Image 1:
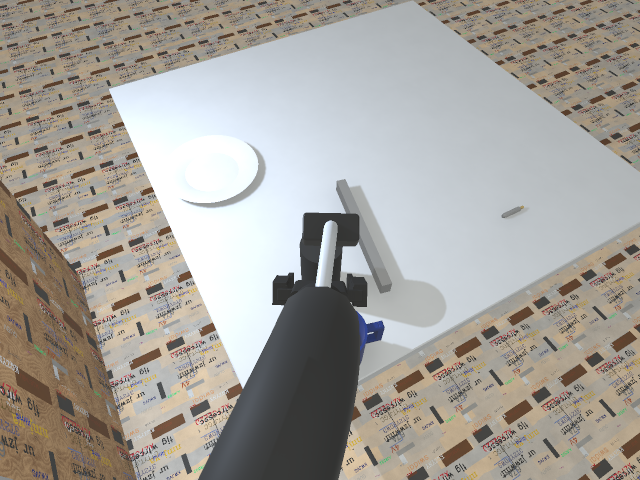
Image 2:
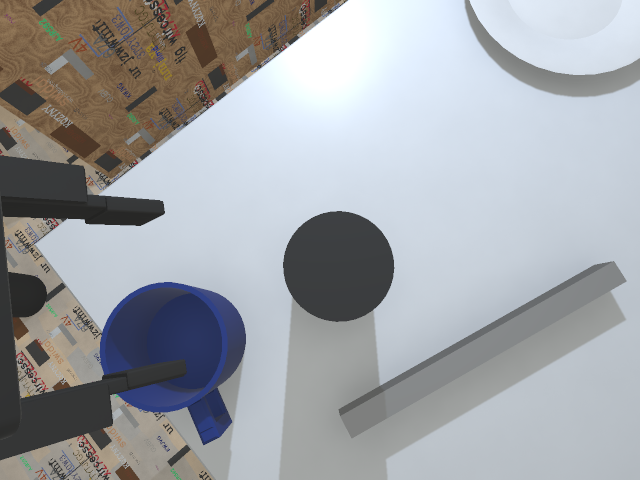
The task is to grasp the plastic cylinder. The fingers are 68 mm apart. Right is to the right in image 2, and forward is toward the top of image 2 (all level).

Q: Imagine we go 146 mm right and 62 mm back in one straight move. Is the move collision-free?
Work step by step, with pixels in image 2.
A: Path of the gripper's tip: (162, 289) to (474, 425)
Height above the table: 164 mm to 164 mm
Nothing is in the way.
Answer: Yes.
